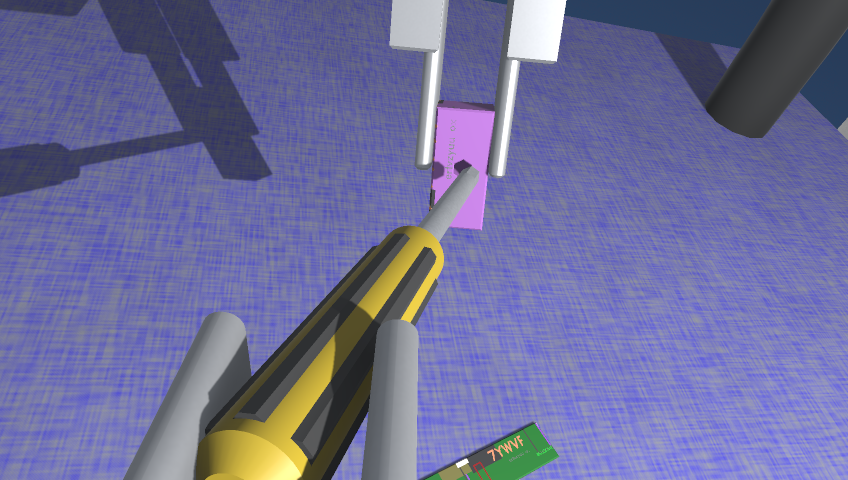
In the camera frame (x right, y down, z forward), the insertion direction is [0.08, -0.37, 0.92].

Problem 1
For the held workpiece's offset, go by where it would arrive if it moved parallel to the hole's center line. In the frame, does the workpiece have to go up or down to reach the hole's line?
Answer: It has to go down in the frame.

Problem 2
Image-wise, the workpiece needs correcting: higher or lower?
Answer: Lower

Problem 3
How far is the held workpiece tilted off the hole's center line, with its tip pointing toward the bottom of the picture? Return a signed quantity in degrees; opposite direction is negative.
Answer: 1

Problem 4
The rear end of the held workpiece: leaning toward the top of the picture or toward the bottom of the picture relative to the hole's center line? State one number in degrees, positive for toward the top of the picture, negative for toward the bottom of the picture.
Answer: 1
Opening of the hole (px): (462, 169)
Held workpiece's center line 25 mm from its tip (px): (455, 195)
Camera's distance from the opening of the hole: 20.5 cm
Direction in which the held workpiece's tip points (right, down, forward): [0.25, -0.34, 0.91]
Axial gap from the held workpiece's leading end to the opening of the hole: 12 mm
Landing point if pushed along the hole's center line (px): (471, 165)
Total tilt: 10°
